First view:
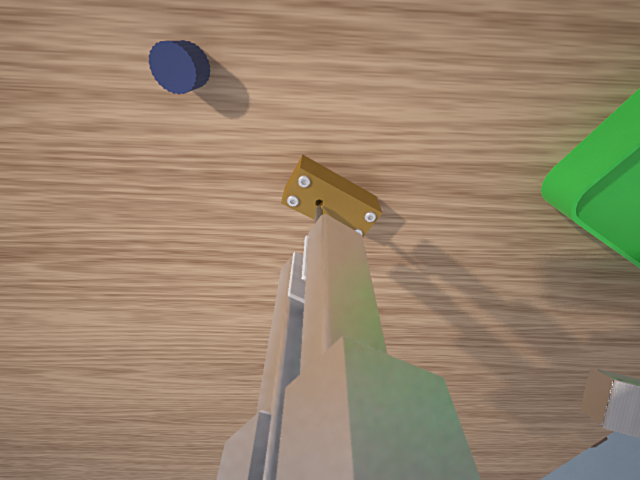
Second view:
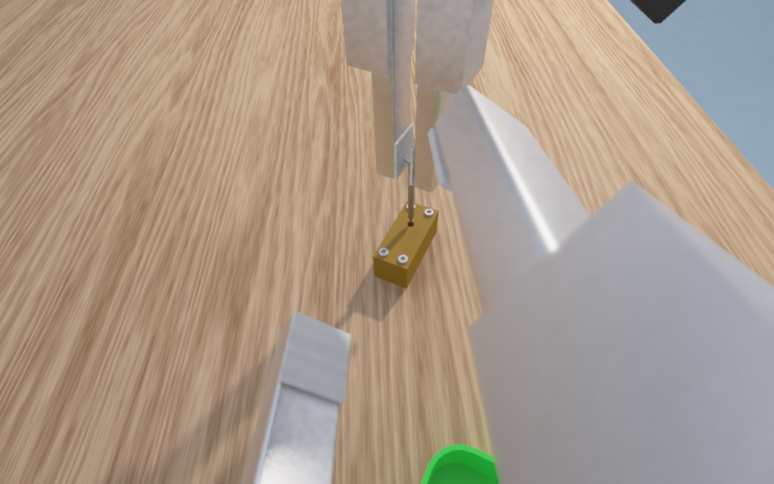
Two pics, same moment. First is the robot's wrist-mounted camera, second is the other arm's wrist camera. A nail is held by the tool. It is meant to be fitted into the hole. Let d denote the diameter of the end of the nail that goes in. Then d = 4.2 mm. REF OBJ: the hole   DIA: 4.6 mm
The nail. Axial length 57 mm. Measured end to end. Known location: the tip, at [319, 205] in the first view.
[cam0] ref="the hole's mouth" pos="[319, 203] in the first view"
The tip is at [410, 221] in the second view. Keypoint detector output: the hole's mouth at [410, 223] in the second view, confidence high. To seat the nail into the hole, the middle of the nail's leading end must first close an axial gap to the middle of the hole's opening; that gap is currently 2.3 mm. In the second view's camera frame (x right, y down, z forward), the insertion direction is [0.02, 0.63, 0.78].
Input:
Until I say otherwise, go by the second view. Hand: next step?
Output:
It's lined up and straight, so slide it straight in.
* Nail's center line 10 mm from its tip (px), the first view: [319, 213]
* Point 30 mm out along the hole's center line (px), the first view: [319, 230]
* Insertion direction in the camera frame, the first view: [0.00, -0.60, 0.80]
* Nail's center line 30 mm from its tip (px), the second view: [411, 190]
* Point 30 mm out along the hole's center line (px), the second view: [411, 193]
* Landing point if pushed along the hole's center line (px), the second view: [410, 223]
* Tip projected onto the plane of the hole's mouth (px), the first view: [319, 203]
